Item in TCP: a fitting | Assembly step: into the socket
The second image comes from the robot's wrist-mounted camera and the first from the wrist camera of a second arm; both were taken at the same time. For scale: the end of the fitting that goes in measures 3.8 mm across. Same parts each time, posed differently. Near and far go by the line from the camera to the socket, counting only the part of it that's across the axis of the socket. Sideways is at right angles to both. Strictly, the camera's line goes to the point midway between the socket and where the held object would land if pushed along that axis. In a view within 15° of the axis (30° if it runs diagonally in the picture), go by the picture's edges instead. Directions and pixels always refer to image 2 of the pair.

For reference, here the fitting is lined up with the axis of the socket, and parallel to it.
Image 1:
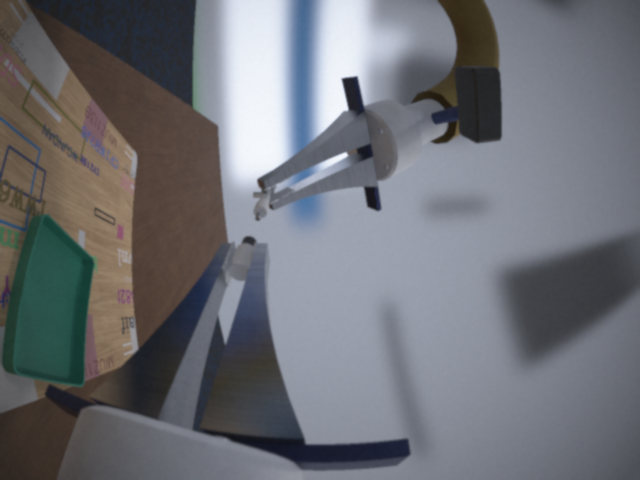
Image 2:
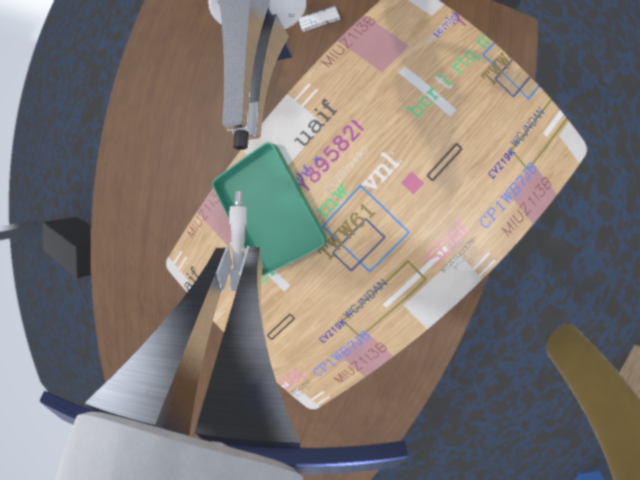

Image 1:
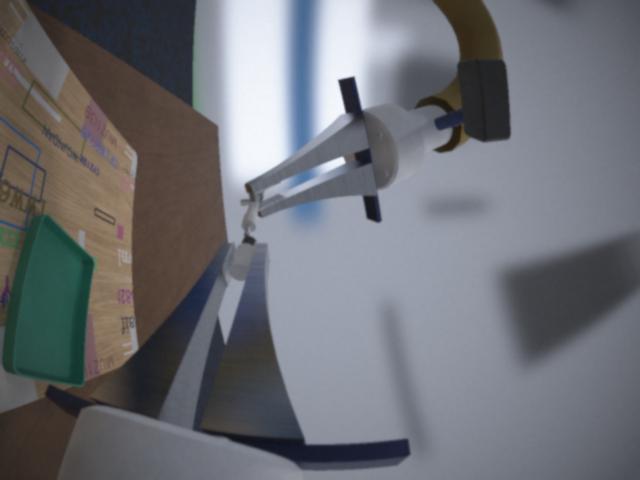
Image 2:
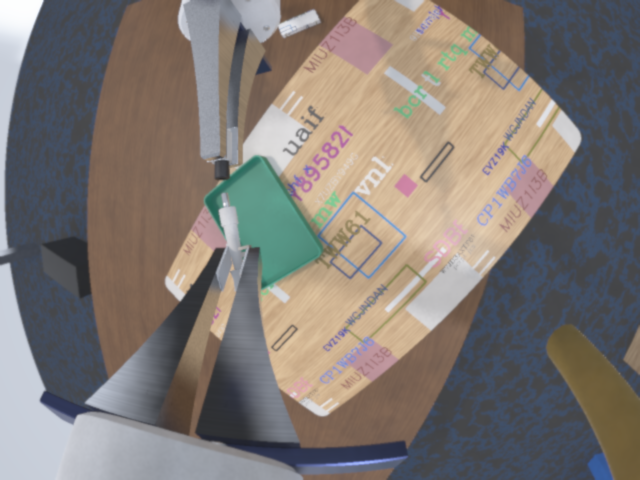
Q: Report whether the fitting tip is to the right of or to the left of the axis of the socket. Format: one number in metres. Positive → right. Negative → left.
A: +0.001
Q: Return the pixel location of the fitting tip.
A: (224, 193)
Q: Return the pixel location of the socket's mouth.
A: (222, 178)
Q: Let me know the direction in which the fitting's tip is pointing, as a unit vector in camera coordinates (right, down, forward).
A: [-0.22, -0.98, 0.03]

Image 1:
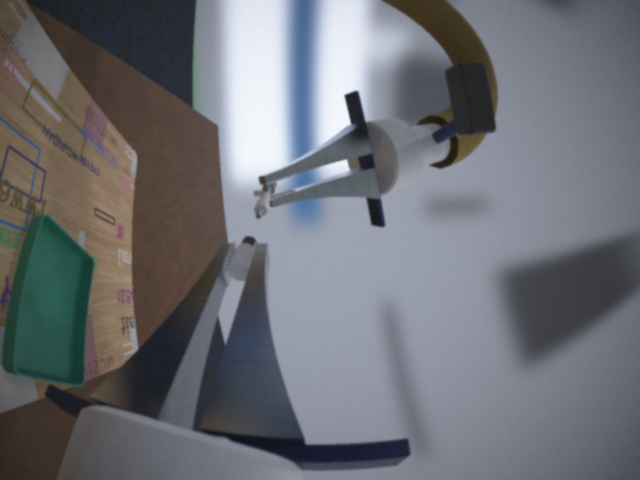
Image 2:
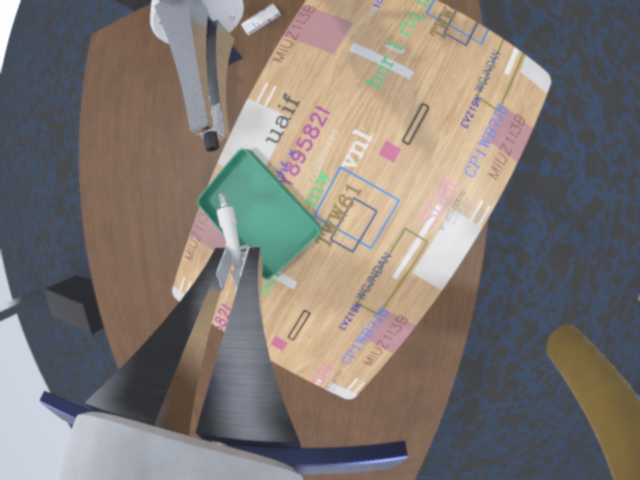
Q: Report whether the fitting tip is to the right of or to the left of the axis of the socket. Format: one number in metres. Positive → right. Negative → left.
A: 0.000
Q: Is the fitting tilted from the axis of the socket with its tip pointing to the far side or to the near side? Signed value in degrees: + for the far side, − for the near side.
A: 0.0
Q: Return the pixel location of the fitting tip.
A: (221, 194)
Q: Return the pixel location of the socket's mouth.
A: (212, 148)
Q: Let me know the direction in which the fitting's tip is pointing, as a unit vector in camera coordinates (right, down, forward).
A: [-0.26, -0.97, 0.04]

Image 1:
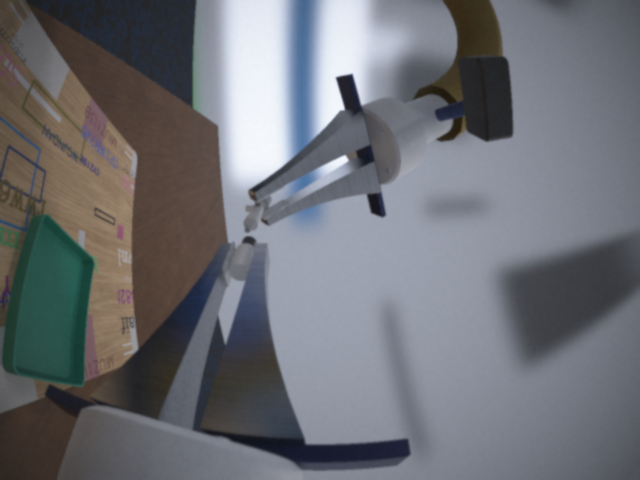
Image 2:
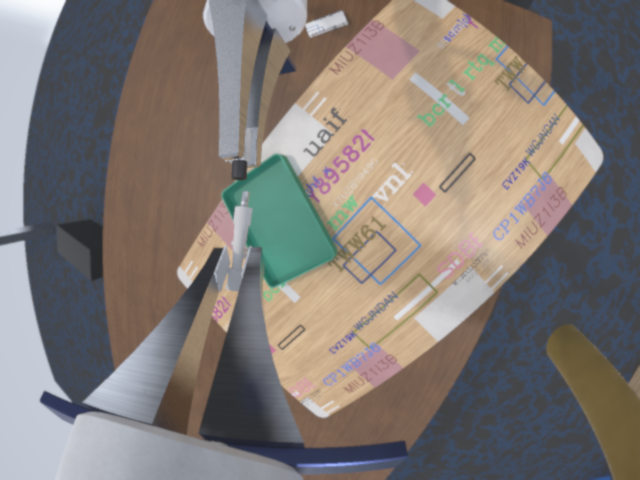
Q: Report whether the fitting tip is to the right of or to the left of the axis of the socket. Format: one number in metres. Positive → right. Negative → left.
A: +0.004
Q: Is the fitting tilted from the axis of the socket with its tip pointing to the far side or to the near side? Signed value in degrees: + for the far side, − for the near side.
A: -2.7
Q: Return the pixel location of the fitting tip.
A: (246, 191)
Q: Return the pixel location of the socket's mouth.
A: (239, 178)
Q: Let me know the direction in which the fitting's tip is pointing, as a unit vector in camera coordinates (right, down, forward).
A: [0.11, -0.99, 0.03]

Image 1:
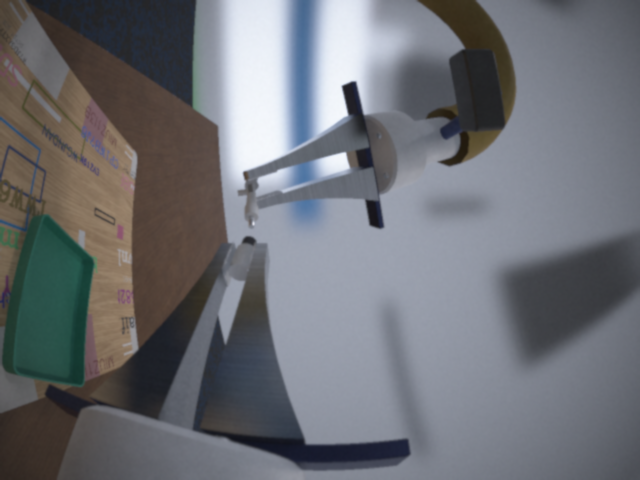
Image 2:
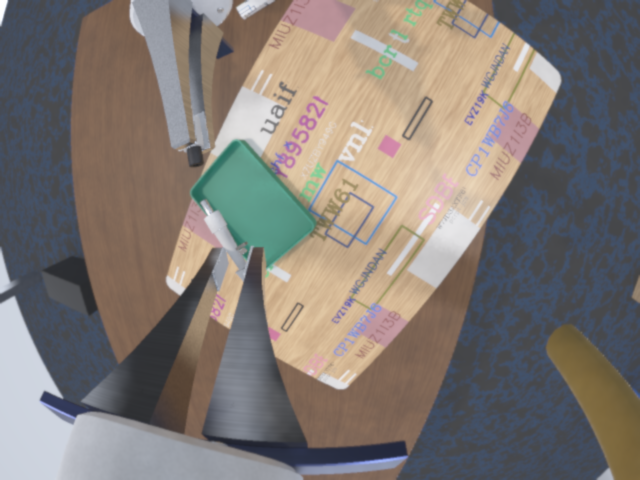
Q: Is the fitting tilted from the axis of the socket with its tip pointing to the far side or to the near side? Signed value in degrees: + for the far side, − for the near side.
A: -0.1
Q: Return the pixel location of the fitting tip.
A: (203, 201)
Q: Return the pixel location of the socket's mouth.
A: (196, 165)
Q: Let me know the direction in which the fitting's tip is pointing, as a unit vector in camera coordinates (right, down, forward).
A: [-0.50, -0.85, -0.15]

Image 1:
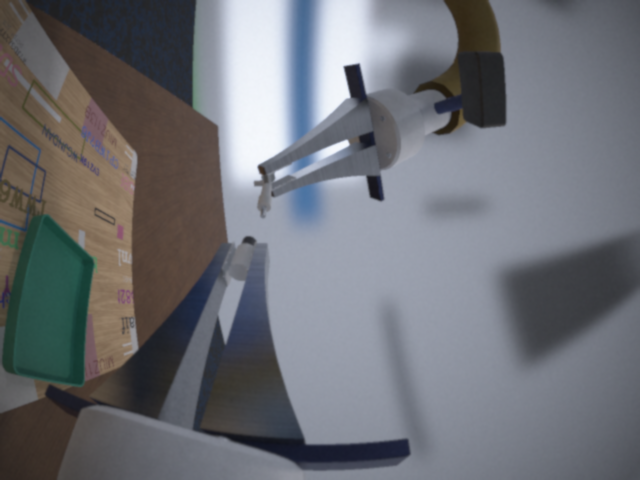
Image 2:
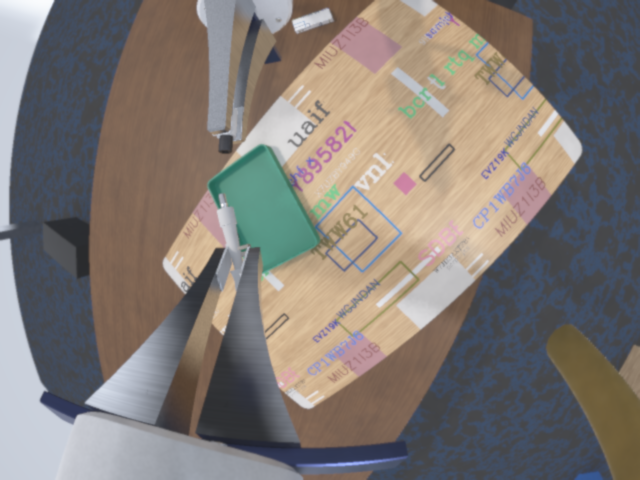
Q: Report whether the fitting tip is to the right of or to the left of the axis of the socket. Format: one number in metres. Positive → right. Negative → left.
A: -0.001
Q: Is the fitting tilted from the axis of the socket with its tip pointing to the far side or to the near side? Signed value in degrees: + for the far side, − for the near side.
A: +5.2
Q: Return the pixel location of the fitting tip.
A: (221, 194)
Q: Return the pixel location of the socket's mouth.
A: (225, 152)
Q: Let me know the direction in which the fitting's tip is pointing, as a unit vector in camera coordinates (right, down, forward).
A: [-0.26, -0.96, 0.05]
